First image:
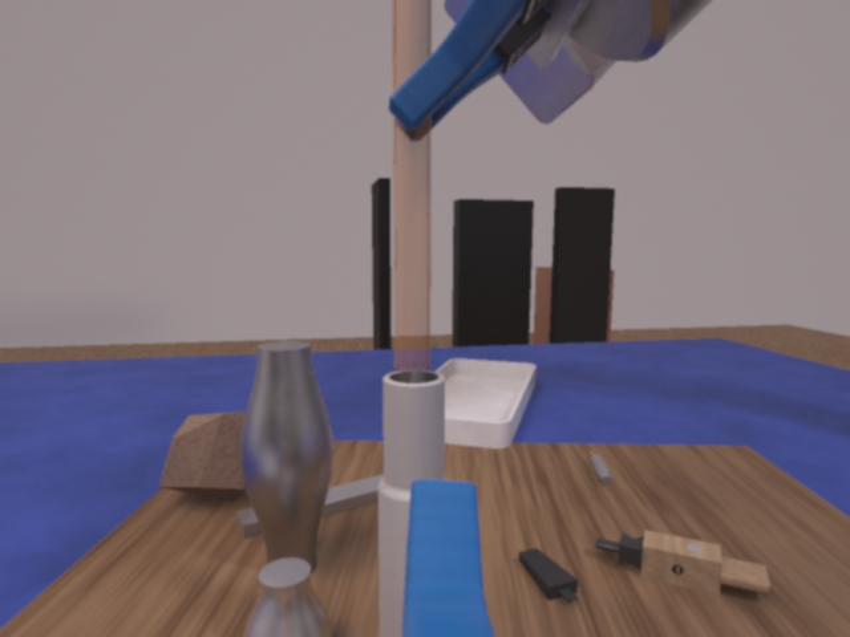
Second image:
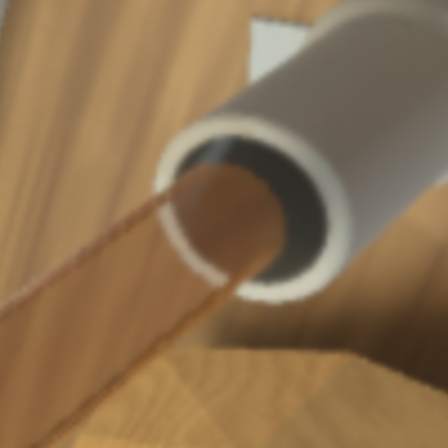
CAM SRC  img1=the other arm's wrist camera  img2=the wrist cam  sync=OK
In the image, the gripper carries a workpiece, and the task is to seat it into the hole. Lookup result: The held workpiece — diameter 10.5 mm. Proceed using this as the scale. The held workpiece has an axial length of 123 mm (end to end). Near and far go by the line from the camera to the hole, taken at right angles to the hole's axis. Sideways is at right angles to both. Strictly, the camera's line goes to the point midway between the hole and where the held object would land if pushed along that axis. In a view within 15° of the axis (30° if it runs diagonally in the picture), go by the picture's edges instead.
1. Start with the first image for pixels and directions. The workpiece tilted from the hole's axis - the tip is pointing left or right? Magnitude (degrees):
0 deg

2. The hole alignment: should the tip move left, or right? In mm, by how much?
right, 0.5 mm
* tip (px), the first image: [412, 367]
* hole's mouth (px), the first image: [414, 377]
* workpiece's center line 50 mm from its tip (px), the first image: [412, 193]
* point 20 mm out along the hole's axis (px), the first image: [414, 309]
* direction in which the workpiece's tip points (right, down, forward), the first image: [-0.01, 0.99, 0.15]
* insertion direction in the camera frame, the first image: [-0.01, 0.99, 0.16]
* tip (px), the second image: [227, 217]
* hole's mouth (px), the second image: [246, 211]
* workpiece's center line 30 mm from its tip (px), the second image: [42, 361]
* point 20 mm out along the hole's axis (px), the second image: [132, 301]
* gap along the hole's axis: 2.8 mm
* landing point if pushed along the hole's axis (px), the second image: [242, 205]
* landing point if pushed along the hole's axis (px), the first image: [412, 376]

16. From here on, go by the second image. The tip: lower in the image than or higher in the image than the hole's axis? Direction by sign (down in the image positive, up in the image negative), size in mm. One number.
-0.6

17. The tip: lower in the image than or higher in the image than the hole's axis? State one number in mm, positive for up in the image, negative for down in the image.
0.6
